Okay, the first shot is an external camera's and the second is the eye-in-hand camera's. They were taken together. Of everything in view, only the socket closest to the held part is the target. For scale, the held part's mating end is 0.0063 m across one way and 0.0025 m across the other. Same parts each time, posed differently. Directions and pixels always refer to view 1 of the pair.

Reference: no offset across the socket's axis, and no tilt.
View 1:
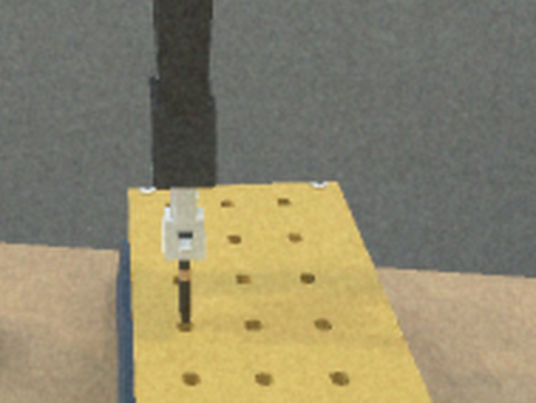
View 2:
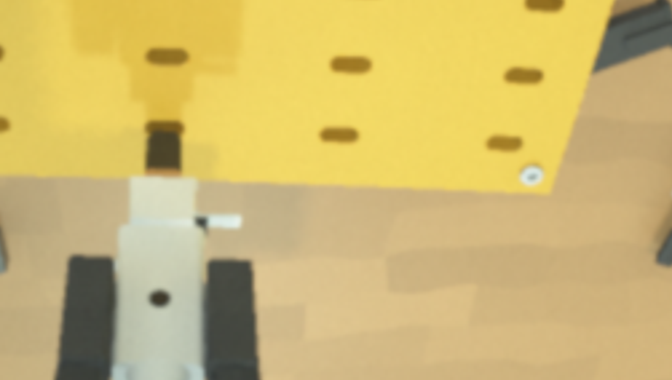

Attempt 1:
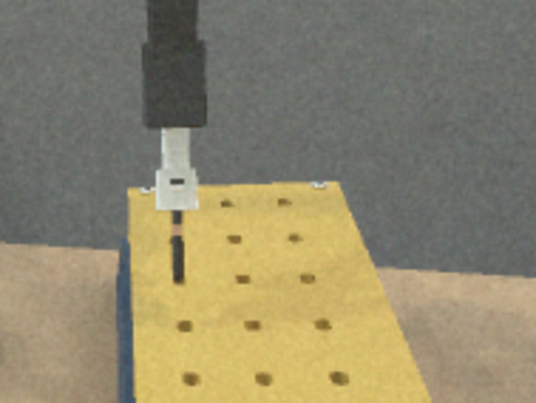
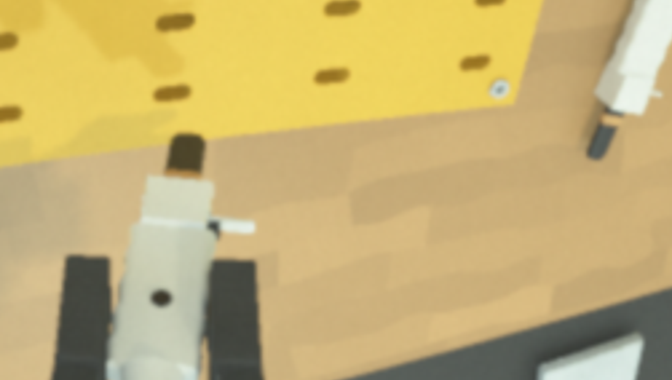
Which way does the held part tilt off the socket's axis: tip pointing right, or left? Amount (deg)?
0°
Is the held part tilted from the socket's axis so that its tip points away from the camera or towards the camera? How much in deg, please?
Towards, 20°
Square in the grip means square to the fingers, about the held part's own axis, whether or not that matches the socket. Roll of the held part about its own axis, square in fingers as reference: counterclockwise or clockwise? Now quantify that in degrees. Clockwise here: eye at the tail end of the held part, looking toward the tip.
0°
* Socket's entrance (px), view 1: (185,325)

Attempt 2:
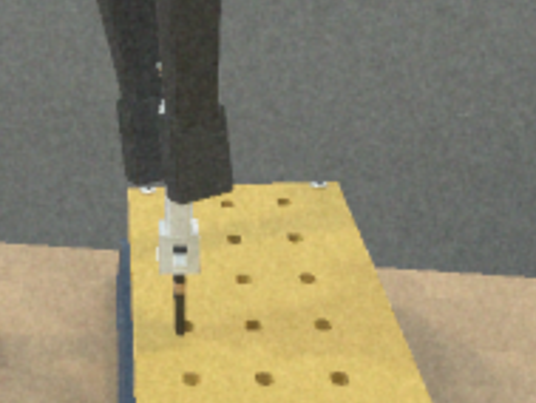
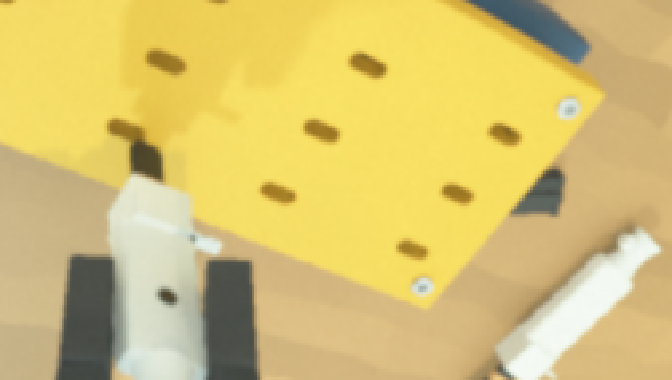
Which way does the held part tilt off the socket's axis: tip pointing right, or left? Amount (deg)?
0°
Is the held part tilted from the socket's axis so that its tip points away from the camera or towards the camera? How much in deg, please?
Away, 2°
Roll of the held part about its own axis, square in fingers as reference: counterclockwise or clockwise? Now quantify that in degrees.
Clockwise, 26°
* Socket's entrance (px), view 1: (185,325)

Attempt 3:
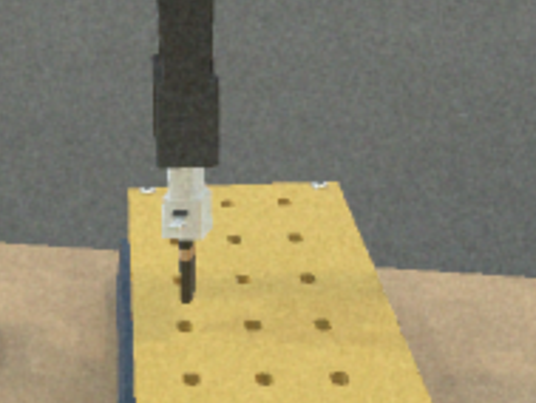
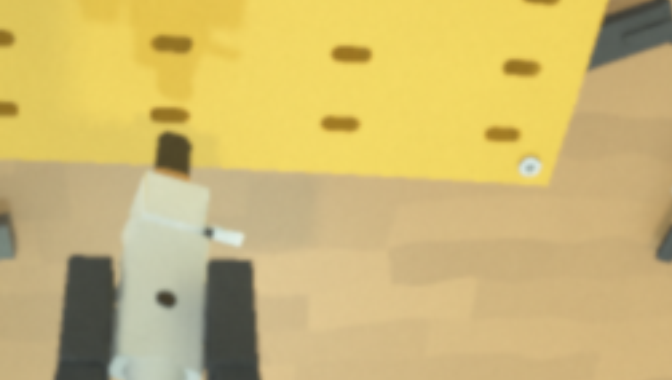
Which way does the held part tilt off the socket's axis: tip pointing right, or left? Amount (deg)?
0°
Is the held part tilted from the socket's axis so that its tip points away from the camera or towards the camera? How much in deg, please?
Towards, 1°
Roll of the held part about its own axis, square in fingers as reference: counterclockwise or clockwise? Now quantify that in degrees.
Clockwise, 16°
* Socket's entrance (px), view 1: (185,325)

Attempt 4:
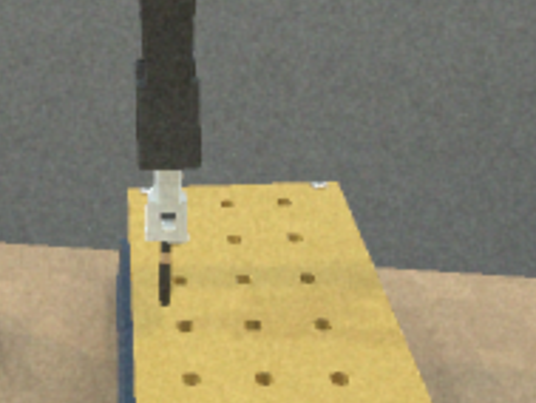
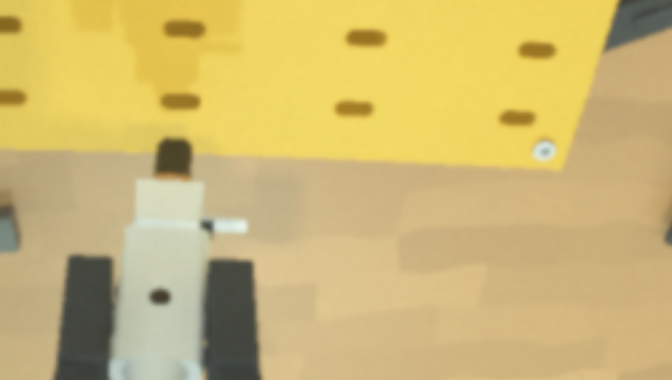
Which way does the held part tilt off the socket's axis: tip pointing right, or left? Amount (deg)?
Left, 2°
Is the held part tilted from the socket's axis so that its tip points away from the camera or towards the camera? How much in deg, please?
Towards, 3°
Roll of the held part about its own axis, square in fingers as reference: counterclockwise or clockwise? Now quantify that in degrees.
0°
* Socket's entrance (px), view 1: (185,325)
